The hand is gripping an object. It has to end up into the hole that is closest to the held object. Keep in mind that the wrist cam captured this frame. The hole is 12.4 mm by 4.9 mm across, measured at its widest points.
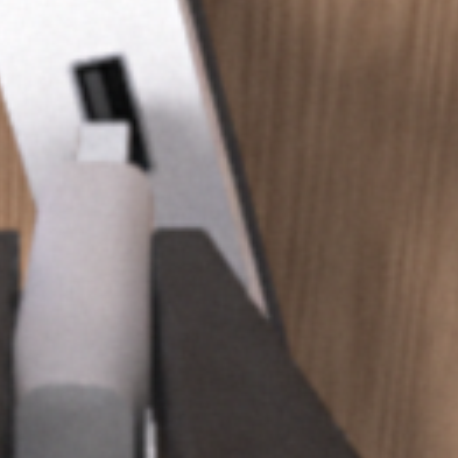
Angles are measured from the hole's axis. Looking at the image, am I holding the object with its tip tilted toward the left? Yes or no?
No
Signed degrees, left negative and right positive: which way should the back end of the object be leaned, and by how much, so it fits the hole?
+3°
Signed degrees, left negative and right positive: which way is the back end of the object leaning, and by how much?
-3°
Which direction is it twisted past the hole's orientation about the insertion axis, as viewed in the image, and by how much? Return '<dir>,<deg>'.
clockwise,14
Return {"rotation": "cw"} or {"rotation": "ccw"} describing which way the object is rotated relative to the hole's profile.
{"rotation": "cw"}
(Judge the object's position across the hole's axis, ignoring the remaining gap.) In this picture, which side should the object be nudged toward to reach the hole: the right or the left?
It should be nudged toward the right.
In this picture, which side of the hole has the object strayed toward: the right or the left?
It has strayed toward the left.
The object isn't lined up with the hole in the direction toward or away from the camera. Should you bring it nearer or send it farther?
Nearer
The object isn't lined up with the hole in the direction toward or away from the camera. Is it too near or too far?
Too far
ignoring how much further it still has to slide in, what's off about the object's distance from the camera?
it's too far
